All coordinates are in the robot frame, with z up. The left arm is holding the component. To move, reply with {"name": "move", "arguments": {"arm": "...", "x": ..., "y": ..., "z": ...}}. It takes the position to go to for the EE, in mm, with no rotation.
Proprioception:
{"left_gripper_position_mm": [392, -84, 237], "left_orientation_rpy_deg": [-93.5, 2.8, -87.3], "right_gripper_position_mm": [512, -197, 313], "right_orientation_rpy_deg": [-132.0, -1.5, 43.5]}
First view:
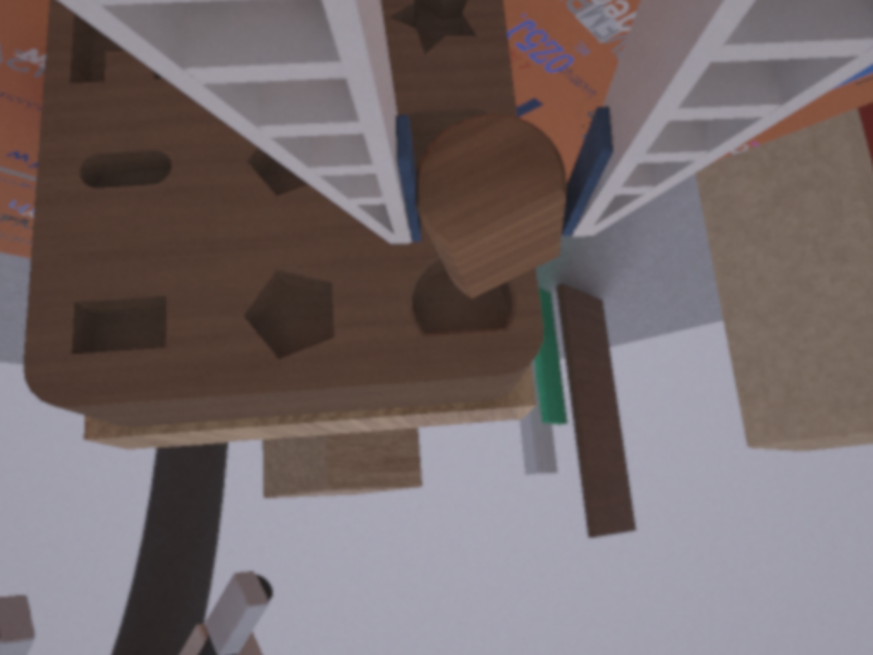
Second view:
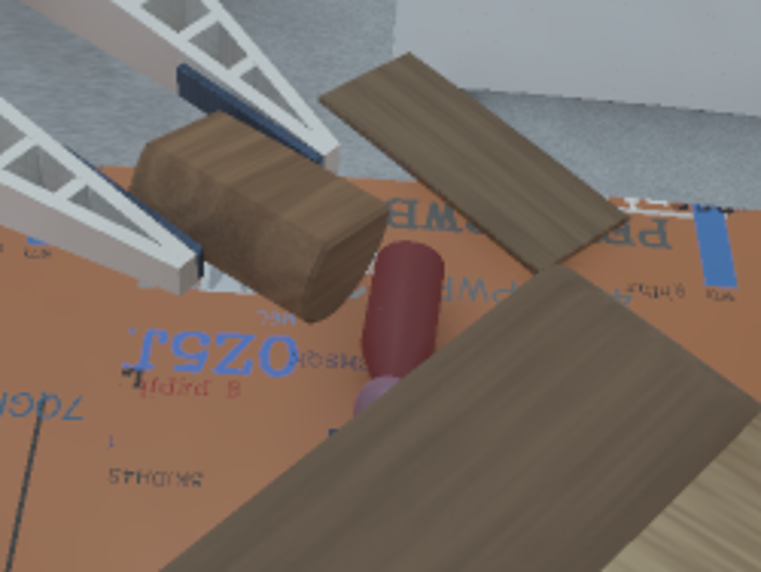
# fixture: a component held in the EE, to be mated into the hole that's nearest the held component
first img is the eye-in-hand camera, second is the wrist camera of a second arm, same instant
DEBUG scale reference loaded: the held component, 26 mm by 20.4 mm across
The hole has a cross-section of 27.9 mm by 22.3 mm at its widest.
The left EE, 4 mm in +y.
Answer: {"name": "move", "arguments": {"arm": "left", "x": 392, "y": -80, "z": 237}}
